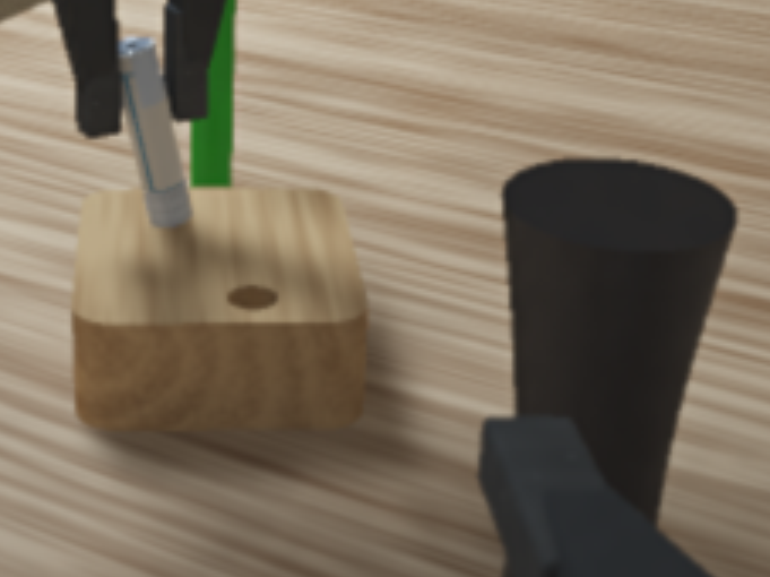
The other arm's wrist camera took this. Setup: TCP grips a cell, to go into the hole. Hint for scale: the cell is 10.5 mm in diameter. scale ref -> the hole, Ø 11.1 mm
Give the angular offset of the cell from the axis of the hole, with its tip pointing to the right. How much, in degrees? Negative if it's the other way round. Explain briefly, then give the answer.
Tip at (171, 218)
30 mm back along its center line: (144, 101)
If it were straight, that would be at (170, 98)
The difference has a component of 26.2 px to the left
At about 4.4 px/mm, that's 26.2 / 4.4 = 6.0 mm
Its back end leans asin(6.0 / 30) = 12° that way, so its tip points to the right
Final answer: 12
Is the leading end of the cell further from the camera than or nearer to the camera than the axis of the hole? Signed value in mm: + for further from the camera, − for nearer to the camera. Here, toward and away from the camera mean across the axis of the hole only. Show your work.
Tip at (171, 218), hole at (252, 297)
Gap along the axis ≈ 1.1 mm
Pushed straight in, it lands at (171, 222)
Its miss has a component of 74.5 px further from the camera
Scale that way ≈ 2.01 px/mm
Offset = 74.5 / 2.01 = 37.1 mm
Final answer: 37.1
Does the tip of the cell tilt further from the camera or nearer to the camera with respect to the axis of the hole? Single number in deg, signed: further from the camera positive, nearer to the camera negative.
1
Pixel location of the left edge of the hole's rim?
(226, 297)
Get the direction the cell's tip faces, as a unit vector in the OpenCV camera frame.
[0.21, 0.90, 0.39]
